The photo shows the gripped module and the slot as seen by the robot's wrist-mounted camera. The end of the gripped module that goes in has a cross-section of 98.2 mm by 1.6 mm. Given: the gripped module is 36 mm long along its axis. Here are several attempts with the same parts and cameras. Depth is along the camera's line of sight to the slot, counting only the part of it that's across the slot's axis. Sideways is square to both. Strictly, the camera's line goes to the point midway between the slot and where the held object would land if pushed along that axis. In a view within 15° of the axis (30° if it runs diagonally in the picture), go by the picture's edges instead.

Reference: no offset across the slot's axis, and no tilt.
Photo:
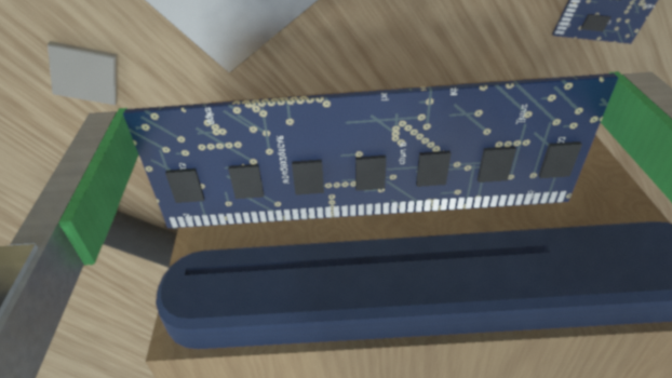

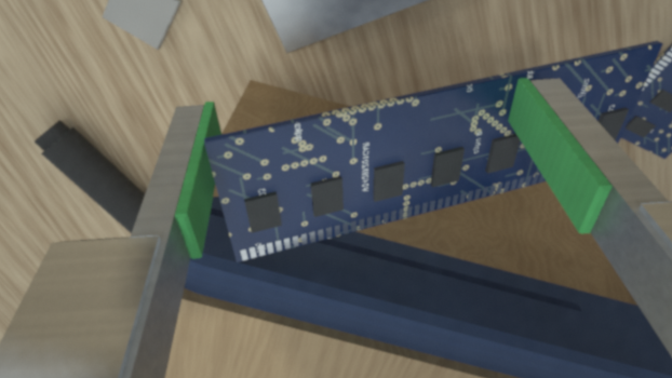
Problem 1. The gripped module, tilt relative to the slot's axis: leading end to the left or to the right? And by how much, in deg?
Right, 11.9 degrees

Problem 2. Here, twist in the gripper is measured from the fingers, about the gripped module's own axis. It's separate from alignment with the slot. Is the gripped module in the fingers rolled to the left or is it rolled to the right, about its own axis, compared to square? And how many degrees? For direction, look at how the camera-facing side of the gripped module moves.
Right, 13.2 degrees

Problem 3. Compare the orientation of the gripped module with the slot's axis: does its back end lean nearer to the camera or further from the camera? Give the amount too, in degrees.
Nearer, 14.0 degrees

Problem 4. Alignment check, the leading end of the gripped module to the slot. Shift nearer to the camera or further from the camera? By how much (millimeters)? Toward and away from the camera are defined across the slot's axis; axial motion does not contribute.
Nearer, 4.9 mm

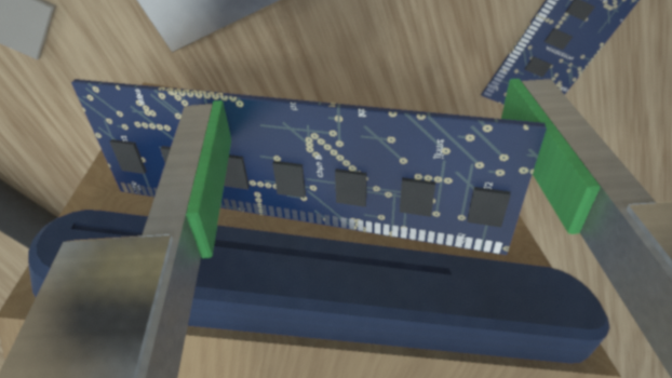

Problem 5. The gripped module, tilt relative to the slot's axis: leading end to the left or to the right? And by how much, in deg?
Right, 14.6 degrees

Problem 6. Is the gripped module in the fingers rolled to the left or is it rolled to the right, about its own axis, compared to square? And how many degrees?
Left, 16.2 degrees

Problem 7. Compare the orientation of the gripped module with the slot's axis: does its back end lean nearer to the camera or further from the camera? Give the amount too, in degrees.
Nearer, 9.1 degrees

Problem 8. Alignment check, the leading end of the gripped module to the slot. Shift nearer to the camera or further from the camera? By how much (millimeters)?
Nearer, 0.7 mm
